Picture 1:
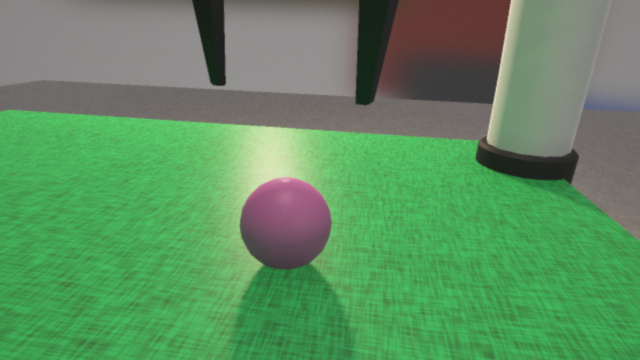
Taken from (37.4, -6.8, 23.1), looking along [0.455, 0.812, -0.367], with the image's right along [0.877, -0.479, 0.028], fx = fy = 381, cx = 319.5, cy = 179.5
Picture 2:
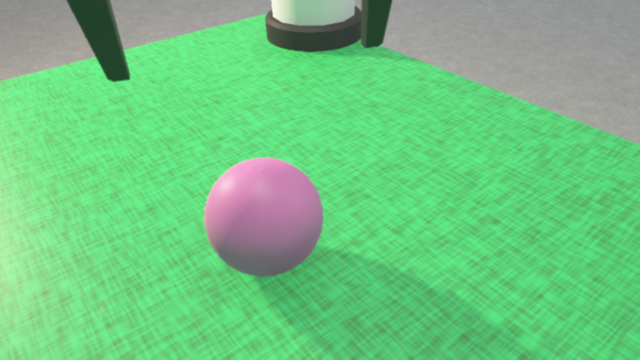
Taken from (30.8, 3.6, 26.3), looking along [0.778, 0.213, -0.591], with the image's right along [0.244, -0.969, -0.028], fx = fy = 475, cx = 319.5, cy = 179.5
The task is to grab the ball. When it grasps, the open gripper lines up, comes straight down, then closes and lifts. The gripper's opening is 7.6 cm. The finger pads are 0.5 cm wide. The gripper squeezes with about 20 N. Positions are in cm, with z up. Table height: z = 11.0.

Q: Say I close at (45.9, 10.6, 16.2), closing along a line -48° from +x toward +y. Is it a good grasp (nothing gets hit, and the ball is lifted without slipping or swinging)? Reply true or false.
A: false
